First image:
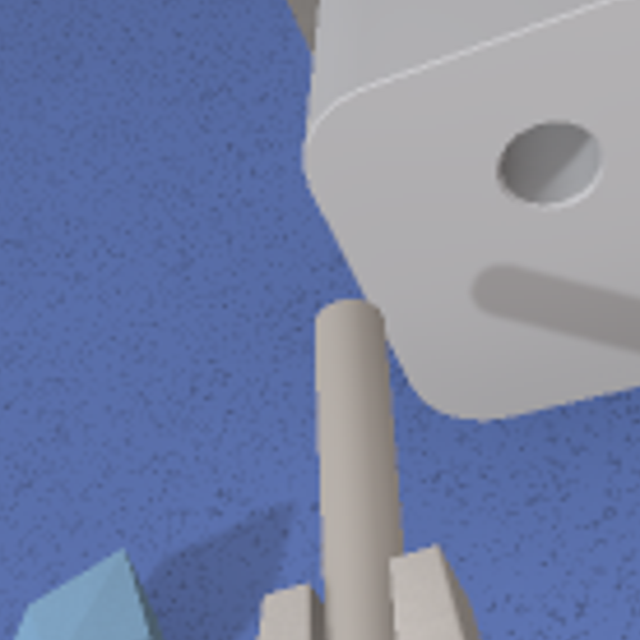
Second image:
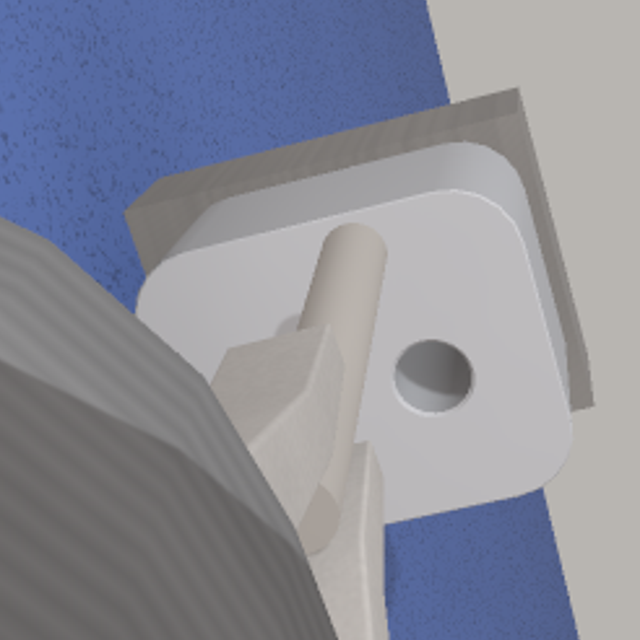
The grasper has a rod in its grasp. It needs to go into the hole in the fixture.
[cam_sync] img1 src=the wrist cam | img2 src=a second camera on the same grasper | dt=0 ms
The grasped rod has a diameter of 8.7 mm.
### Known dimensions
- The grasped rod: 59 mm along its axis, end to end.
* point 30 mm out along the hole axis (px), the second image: (415, 476)
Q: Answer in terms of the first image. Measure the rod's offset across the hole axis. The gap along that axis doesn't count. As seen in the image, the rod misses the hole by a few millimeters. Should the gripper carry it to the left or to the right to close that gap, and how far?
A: To the right, 23.7 mm
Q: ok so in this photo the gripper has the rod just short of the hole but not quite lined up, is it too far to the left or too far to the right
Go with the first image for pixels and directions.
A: too far to the left
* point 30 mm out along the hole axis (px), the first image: (559, 349)
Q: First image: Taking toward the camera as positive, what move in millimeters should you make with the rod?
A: 10.7 mm
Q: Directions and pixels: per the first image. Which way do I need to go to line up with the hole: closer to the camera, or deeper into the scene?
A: Closer to the camera.
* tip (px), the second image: (354, 253)
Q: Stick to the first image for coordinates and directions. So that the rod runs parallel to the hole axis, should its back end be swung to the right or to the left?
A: left
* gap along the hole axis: 1.45 cm
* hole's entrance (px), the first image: (550, 167)
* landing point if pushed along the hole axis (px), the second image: (367, 221)
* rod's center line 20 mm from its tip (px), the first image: (356, 445)
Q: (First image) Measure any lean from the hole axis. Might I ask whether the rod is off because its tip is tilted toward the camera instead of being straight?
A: No
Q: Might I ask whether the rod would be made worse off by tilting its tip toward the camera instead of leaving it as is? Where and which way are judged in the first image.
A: No
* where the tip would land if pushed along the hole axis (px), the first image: (355, 246)
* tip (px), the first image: (349, 326)
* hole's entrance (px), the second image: (432, 378)
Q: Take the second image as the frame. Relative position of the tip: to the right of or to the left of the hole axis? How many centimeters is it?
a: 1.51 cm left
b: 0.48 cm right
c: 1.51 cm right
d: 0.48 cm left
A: a
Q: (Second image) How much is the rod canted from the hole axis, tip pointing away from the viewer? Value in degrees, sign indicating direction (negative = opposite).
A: -5
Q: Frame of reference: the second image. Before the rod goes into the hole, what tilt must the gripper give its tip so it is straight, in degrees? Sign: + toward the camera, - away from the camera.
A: -5°
